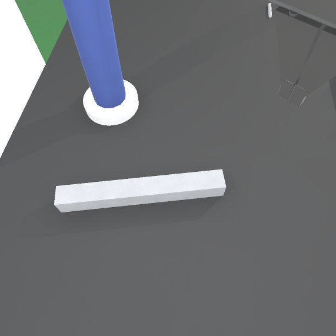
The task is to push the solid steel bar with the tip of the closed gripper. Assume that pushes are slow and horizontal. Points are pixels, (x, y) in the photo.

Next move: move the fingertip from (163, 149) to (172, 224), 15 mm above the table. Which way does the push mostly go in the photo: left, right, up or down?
down

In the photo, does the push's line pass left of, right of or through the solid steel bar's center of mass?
Right of it

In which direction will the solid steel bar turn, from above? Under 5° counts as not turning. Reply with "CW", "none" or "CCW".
CW
